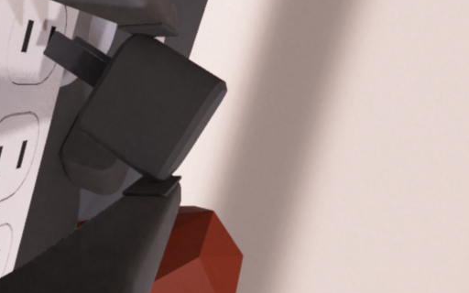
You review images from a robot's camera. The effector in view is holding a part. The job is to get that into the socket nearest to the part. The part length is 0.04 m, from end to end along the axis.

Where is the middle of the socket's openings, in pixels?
[39, 38]
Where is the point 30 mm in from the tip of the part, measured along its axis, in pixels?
[162, 110]
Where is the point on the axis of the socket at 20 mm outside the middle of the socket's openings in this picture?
[116, 59]
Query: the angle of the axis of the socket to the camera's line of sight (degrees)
64.5°
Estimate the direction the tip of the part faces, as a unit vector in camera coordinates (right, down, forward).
[-0.82, -0.53, 0.20]
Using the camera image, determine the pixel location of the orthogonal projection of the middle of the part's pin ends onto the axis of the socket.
[56, 43]
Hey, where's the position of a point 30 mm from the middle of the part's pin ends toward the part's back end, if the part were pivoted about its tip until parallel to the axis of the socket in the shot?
[177, 75]
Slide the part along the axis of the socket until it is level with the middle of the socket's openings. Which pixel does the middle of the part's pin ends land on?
[44, 39]
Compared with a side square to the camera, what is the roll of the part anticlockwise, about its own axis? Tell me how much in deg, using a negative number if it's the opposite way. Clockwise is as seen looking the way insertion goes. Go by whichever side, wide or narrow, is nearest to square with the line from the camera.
8.7
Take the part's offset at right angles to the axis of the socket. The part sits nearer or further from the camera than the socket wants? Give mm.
Further, 3 mm.
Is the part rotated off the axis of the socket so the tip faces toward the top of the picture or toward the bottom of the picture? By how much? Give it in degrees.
up, 16.8°
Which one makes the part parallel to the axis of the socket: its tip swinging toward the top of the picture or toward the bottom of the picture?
down
